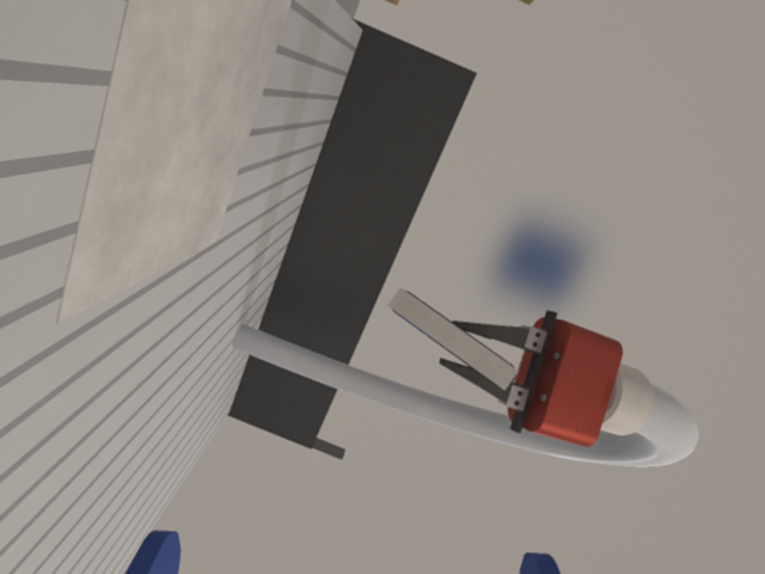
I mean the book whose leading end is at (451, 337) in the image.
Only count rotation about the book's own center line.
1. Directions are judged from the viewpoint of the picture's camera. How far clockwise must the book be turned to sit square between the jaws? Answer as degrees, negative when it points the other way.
-17
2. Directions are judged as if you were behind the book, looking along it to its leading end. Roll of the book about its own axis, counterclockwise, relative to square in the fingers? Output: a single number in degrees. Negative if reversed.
17
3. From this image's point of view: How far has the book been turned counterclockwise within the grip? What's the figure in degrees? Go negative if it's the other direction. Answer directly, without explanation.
-17
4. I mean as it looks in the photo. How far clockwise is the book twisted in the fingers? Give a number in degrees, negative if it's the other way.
17
